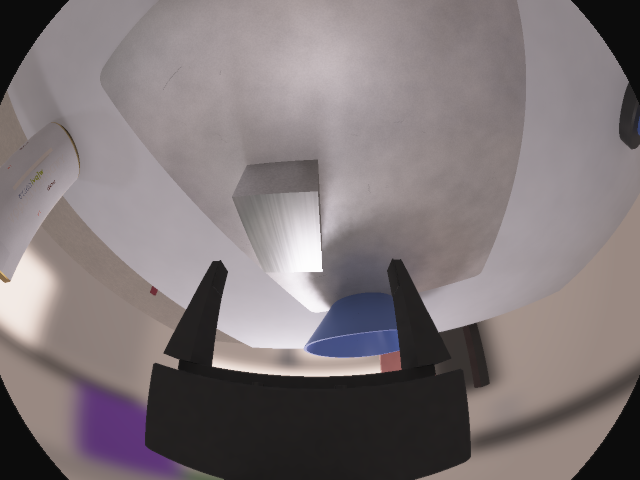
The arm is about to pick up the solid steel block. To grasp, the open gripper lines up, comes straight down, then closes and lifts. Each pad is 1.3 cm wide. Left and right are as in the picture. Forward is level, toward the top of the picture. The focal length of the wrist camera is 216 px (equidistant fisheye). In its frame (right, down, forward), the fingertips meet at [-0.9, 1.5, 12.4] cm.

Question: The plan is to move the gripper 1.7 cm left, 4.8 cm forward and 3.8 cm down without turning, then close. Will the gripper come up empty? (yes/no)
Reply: yes

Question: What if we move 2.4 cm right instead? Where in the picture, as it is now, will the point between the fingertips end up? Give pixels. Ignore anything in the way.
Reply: [345, 266]

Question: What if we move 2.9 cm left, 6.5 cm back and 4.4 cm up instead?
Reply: [271, 359]
